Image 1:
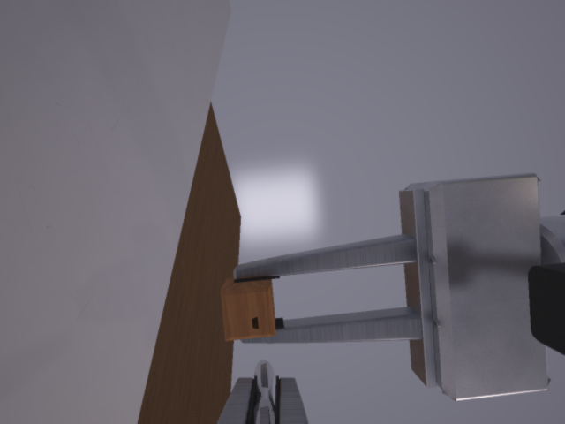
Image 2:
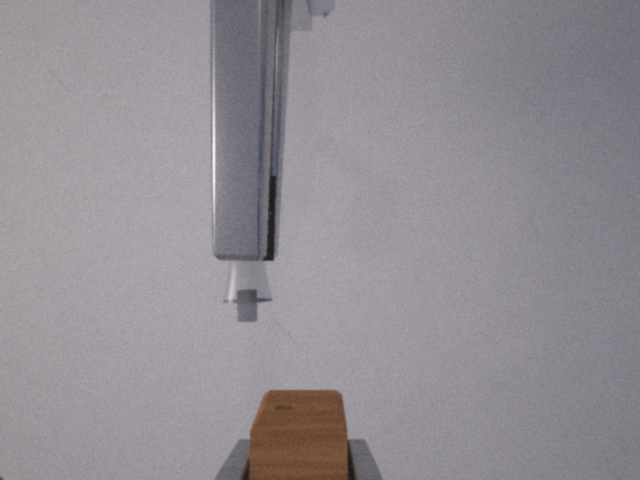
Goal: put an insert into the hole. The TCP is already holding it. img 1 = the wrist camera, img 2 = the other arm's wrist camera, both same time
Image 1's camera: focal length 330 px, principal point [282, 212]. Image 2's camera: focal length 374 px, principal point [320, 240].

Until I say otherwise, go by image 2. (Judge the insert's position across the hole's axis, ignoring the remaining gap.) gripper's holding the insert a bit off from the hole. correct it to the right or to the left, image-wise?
to the right
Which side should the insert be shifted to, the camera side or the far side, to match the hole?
The far side, 2.9 mm.
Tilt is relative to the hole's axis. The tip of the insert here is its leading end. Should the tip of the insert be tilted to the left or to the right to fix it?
The tip should be tilted to the left.
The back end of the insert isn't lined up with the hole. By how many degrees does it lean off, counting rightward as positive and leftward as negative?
-2°
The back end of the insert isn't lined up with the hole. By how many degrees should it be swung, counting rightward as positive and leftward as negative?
+2°
